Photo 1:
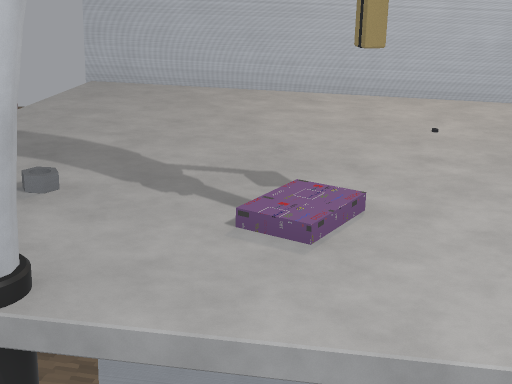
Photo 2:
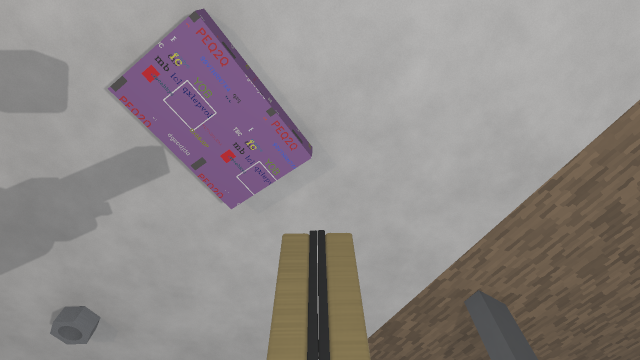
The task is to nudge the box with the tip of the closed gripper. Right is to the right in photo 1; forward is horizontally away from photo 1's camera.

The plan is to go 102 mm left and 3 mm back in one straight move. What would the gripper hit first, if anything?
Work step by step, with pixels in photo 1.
Path of the gripper's tip: (369, 47) to (256, 44)
Height above the table: 186 mm to 186 mm
Nothing is in the way.
Answer: Nothing
